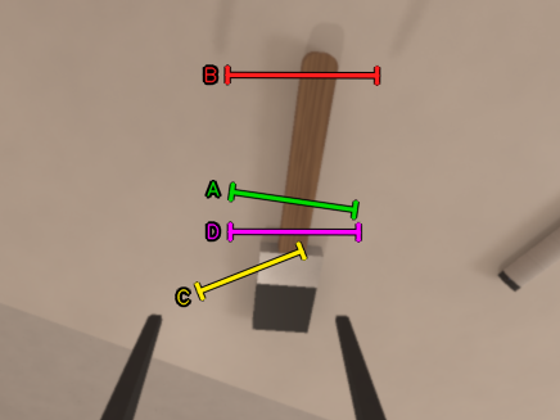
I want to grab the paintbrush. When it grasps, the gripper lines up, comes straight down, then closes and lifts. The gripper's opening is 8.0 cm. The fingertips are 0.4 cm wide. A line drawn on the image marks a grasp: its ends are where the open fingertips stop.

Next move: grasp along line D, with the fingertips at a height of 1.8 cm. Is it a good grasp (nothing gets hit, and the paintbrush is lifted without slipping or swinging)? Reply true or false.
false
